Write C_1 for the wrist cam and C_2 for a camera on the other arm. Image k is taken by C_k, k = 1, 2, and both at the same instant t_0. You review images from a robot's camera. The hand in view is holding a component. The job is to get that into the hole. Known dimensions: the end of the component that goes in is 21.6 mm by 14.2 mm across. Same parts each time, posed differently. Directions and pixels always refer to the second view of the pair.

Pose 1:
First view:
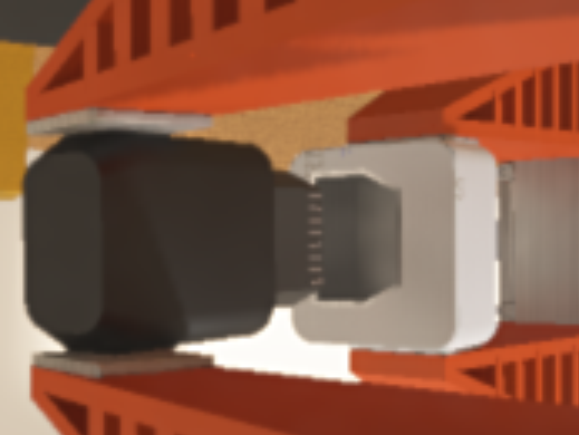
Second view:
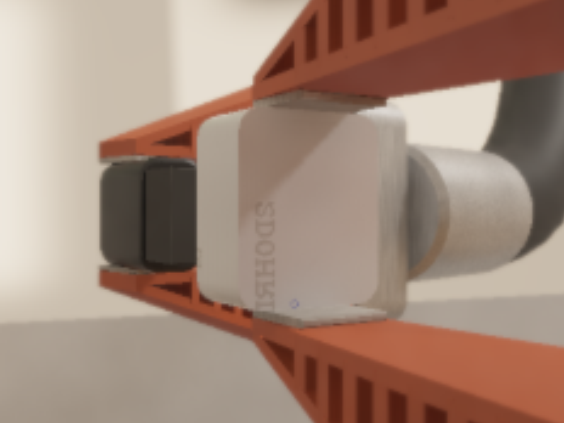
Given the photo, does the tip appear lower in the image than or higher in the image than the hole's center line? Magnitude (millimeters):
0 mm
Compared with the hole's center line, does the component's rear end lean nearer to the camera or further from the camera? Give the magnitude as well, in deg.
0°
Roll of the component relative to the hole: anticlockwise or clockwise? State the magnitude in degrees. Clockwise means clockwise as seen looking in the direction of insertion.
0°
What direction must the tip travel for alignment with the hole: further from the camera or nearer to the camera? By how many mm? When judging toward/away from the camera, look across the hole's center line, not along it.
0 mm
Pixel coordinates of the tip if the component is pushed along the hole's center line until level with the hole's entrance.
(255, 216)
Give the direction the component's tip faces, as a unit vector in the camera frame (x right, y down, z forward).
[0.49, 0.00, -0.87]

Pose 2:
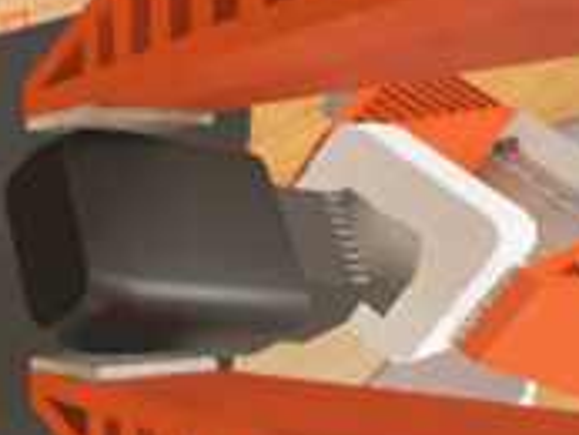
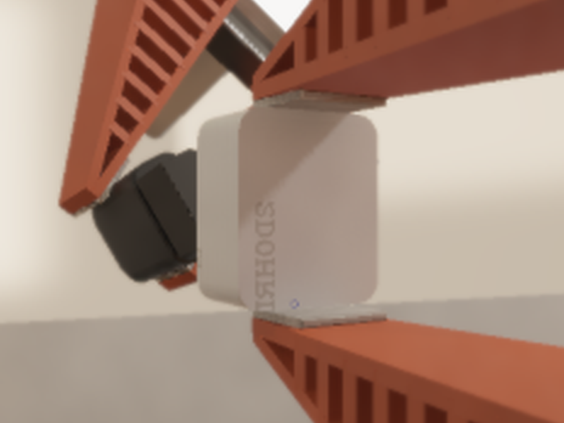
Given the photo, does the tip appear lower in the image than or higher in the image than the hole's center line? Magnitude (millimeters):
6 mm higher
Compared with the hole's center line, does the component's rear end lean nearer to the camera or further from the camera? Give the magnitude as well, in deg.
2° nearer
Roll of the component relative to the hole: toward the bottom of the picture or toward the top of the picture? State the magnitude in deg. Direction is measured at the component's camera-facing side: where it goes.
27° down
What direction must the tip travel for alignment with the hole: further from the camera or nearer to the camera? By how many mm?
4 mm nearer
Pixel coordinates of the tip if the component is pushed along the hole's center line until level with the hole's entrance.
(272, 187)
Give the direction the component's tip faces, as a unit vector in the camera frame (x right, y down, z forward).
[0.50, -0.25, -0.83]

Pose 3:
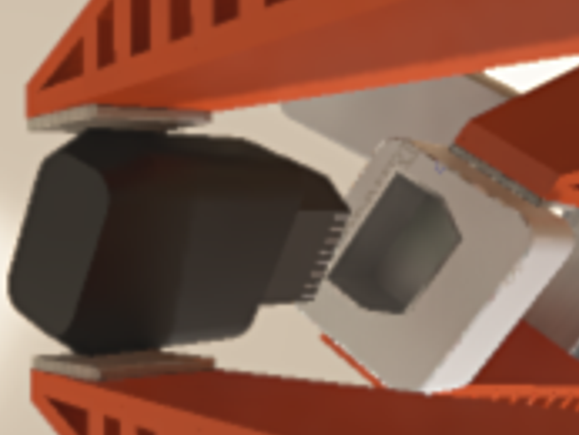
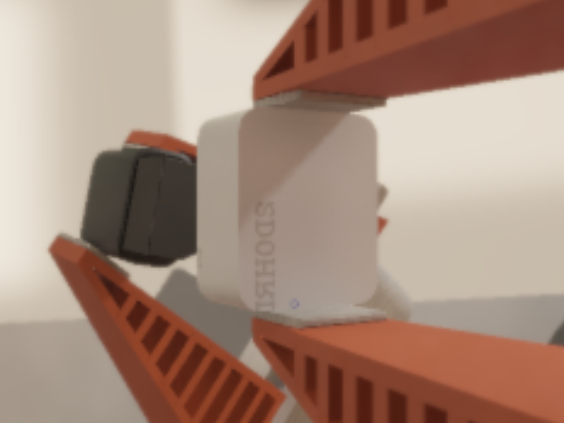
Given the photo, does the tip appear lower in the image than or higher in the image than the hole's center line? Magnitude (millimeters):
1 mm higher
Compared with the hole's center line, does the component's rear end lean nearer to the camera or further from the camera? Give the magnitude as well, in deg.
0°
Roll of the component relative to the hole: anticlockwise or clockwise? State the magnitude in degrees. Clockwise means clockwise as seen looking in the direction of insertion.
10° anticlockwise
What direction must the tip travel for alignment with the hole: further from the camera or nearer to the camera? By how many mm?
5 mm further
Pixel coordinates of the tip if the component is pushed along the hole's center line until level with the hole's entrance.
(234, 211)
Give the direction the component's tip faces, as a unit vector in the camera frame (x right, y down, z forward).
[0.48, 0.05, -0.87]
